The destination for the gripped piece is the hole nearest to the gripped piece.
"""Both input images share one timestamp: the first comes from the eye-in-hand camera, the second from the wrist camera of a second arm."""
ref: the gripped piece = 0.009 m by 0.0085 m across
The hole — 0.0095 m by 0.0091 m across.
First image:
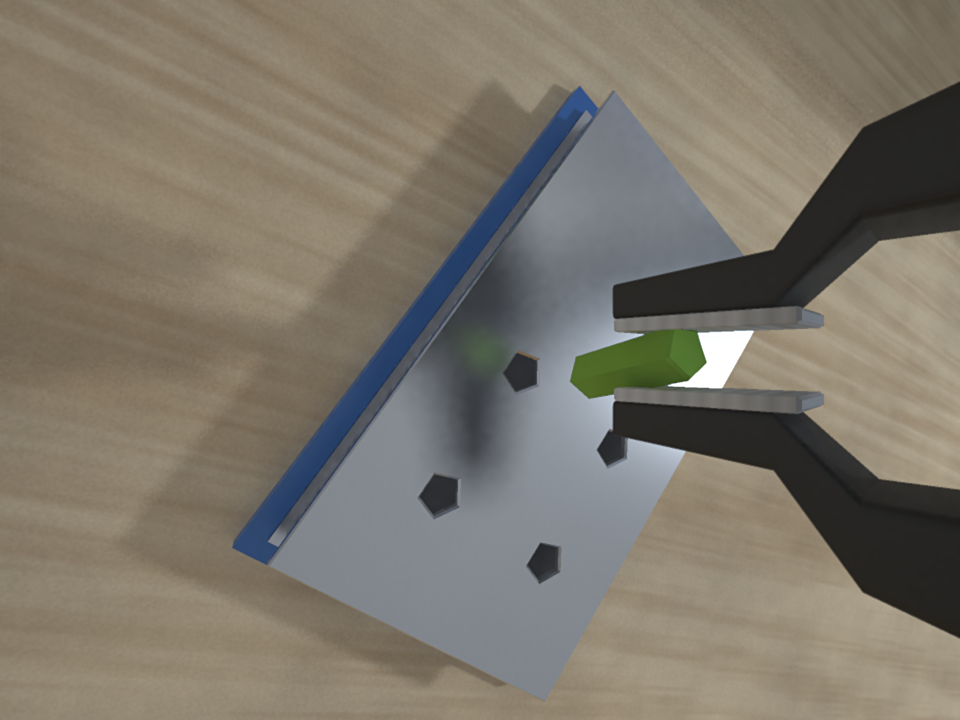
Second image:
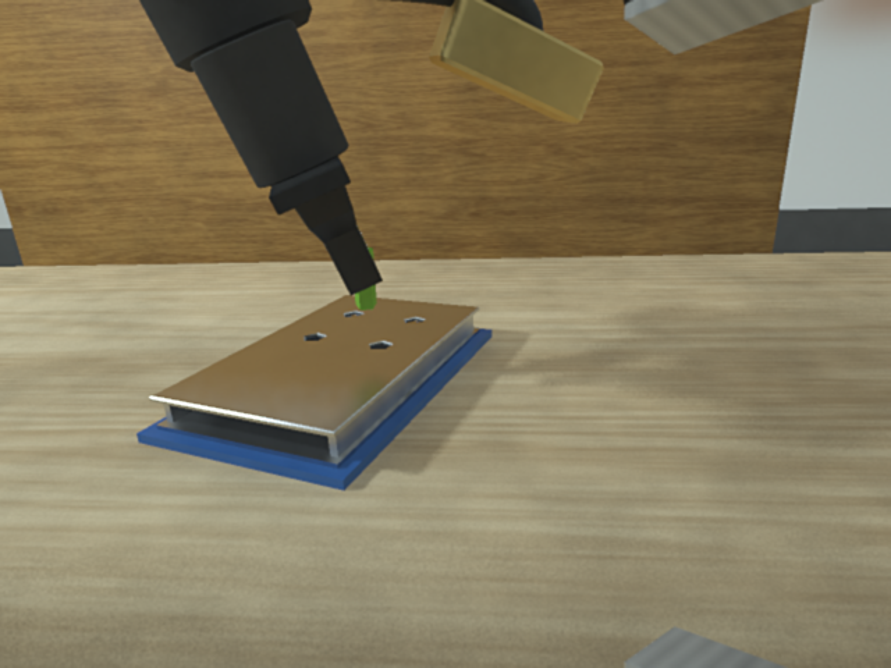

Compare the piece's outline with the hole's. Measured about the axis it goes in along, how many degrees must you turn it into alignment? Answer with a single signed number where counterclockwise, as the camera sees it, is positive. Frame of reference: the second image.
-13 degrees

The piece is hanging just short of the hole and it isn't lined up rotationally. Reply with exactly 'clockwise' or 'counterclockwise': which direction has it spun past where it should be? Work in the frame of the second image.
counterclockwise

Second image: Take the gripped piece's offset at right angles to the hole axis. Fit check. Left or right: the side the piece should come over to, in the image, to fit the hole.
Right

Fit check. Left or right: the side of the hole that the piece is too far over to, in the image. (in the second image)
Left

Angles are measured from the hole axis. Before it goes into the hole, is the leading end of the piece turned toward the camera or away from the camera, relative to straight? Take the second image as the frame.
away

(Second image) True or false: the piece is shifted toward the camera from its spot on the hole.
True

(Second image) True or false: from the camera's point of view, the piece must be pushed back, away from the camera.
True

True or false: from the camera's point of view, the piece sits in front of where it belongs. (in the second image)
True
